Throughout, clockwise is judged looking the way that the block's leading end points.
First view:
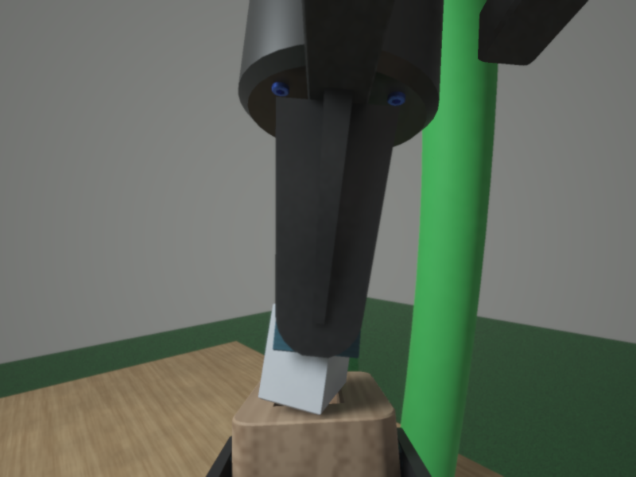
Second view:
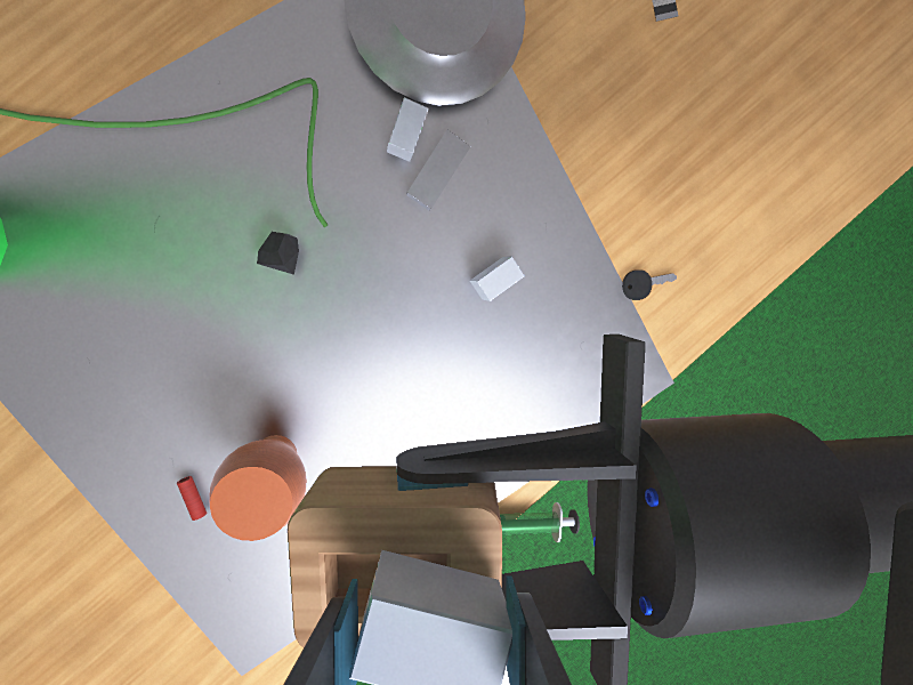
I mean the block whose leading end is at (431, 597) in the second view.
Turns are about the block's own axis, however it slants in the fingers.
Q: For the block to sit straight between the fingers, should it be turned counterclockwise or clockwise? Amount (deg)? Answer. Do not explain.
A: Counterclockwise, 16°
